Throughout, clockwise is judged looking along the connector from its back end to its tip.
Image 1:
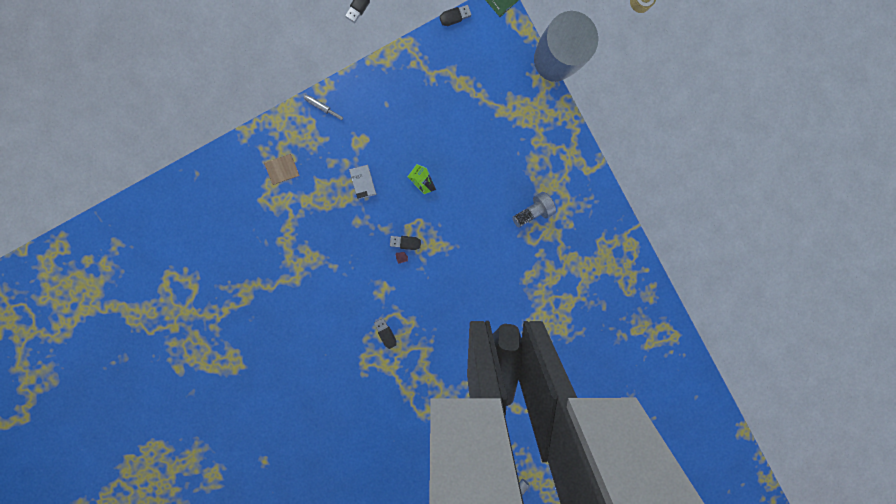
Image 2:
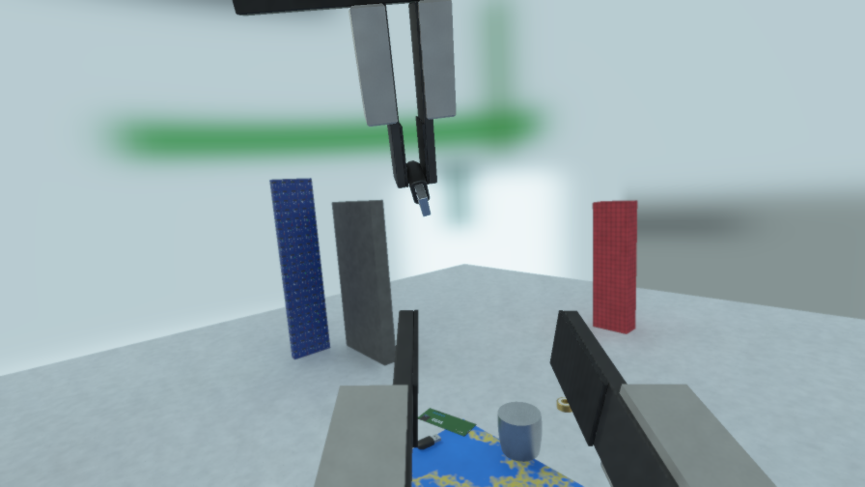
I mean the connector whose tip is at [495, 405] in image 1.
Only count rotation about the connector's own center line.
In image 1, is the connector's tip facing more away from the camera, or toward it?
Away
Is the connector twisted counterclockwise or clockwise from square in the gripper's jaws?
Clockwise
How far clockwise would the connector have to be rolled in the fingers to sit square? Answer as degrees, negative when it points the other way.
-9.1
